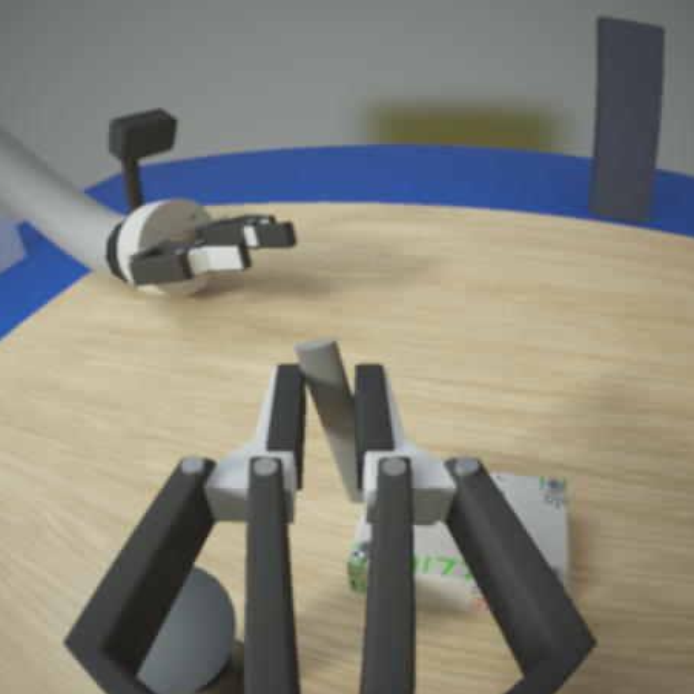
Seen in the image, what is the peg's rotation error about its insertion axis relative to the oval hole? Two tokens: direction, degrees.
anticlockwise 17.6
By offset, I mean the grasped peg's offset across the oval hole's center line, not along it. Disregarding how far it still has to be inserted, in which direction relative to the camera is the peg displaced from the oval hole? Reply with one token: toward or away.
away
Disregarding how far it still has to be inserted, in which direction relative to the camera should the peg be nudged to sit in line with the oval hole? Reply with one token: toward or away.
toward
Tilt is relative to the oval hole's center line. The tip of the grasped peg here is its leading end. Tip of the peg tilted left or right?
Right
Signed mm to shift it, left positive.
-18.1 mm
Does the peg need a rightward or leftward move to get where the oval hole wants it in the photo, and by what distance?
Rightward, 18.1 mm
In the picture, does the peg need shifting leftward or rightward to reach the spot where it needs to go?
It needs shifting rightward.
